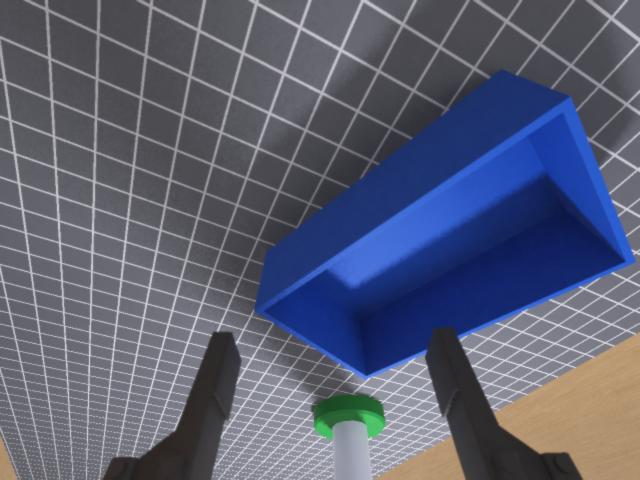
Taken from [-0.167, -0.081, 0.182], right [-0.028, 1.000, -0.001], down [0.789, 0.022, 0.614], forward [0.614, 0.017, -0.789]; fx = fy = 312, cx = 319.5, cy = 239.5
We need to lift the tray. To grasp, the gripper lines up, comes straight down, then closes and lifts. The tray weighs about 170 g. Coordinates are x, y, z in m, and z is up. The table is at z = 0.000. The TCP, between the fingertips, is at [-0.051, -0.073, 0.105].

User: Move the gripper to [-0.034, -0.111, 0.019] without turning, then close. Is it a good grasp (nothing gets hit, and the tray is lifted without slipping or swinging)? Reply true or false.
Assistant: true

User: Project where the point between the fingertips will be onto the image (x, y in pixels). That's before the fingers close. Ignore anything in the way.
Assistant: [270, 245]

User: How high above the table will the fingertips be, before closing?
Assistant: 0.019 m

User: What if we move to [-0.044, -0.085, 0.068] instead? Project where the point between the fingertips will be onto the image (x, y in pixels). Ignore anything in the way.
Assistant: [307, 290]

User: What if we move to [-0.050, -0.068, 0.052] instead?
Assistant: [338, 262]
